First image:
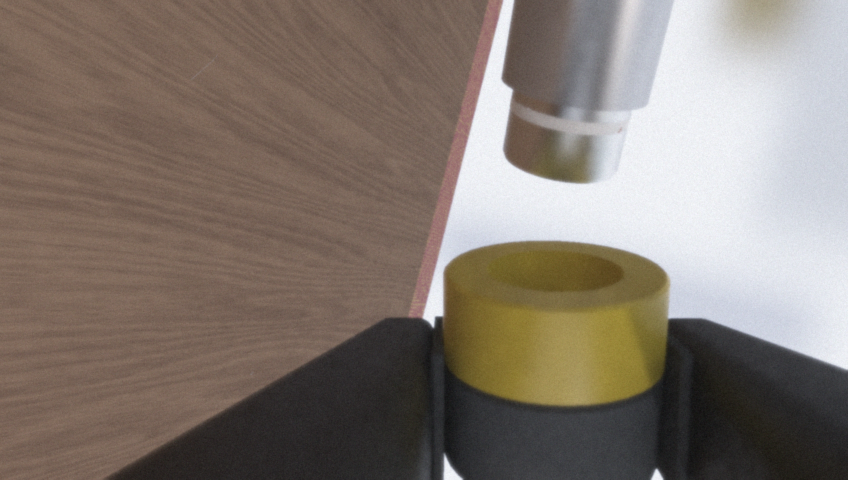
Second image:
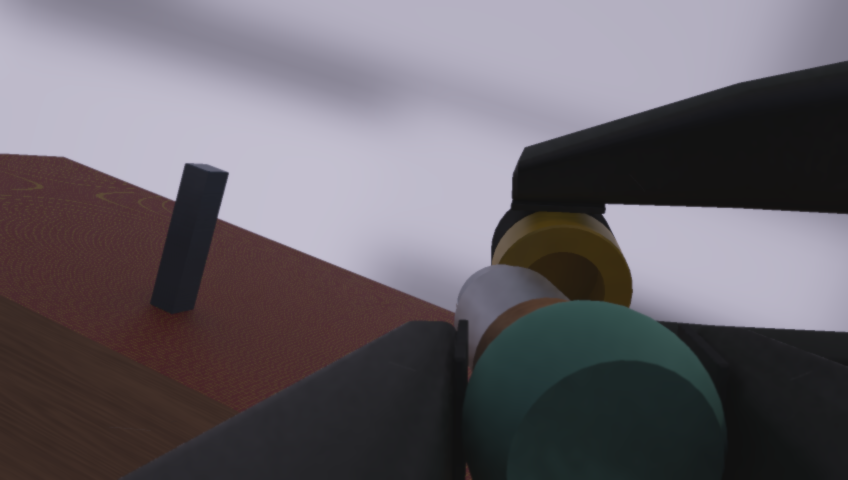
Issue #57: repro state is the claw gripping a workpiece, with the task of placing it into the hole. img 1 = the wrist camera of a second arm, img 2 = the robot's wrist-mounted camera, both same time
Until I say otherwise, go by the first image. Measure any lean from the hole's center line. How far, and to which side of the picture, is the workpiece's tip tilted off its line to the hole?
9° to the left
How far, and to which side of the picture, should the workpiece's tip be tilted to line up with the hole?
9° to the right
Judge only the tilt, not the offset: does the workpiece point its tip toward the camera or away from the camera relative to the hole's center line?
Away
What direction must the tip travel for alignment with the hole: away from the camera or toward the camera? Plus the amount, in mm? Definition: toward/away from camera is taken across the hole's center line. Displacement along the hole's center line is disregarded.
Toward, 12 mm
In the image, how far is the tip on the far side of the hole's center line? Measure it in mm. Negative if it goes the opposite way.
12
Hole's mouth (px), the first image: (554, 269)
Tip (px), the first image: (558, 162)
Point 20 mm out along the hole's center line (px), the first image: (560, 93)
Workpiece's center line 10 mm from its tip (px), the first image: (574, 84)
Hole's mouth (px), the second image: (561, 292)
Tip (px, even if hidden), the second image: (497, 305)
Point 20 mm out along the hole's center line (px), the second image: (573, 339)
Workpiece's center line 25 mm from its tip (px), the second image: (532, 352)
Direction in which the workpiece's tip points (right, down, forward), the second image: [-0.10, -0.18, 0.98]
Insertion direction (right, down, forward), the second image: [0.07, -0.32, 0.94]
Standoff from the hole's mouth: 10 mm
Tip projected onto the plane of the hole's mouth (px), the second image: (497, 282)
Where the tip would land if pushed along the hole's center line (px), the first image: (556, 241)
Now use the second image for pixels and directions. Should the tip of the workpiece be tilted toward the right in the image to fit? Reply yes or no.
yes
